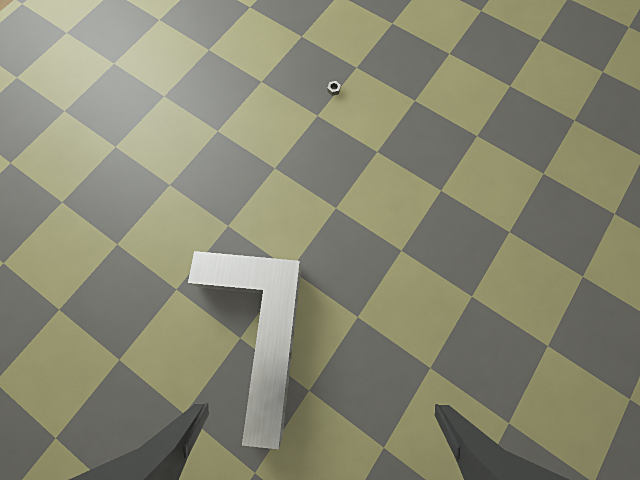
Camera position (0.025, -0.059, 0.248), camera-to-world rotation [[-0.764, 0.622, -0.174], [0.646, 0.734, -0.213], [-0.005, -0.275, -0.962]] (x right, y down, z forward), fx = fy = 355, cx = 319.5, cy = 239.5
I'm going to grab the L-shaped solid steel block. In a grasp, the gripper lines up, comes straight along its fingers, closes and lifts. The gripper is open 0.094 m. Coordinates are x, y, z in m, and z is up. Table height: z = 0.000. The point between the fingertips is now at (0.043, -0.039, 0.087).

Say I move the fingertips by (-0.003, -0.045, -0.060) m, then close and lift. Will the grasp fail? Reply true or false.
true

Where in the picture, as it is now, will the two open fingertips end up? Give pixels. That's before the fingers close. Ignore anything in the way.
(200, 324) and (355, 325)

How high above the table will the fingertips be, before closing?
0.027 m

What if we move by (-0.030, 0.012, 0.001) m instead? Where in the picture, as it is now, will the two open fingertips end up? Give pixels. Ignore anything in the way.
(282, 382) and (505, 383)

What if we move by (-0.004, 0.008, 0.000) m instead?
(227, 417) and (455, 418)

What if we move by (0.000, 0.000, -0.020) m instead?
(221, 400) and (421, 401)

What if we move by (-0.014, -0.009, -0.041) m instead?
(244, 363) and (418, 363)
